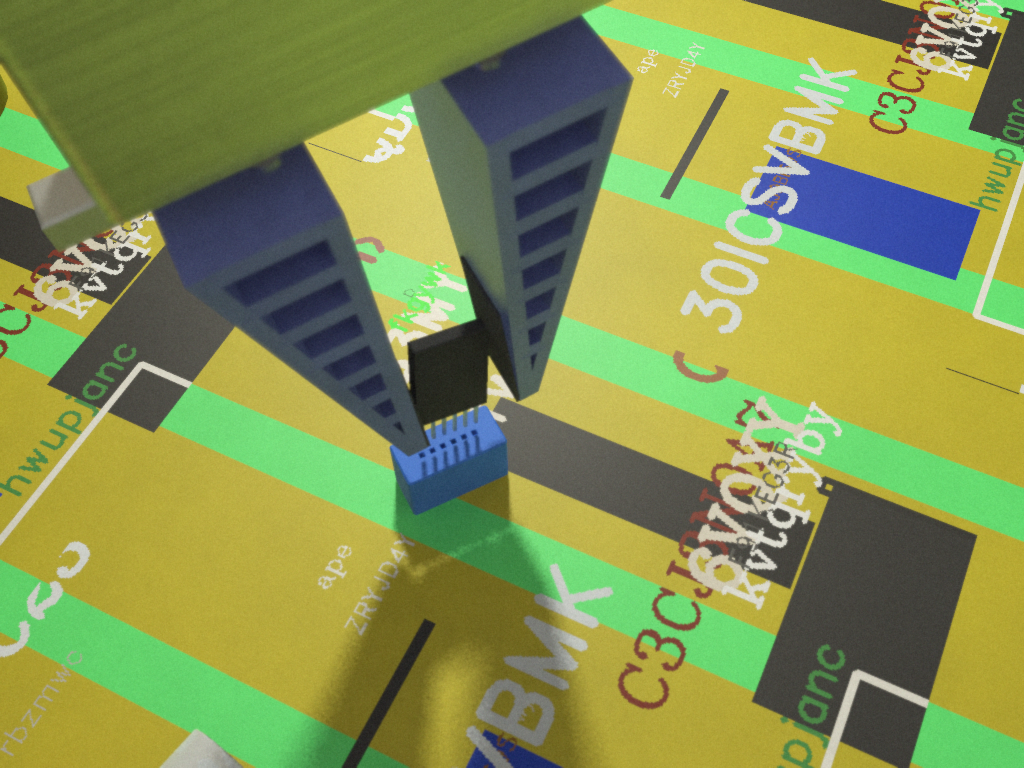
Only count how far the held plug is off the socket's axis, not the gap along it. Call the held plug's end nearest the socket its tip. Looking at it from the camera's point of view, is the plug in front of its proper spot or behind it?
behind
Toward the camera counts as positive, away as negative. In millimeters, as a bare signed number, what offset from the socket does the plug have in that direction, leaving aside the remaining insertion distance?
-1.2
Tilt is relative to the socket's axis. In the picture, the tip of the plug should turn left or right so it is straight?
right
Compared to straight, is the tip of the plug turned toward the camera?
Yes
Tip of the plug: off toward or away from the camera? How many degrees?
Toward, 6°
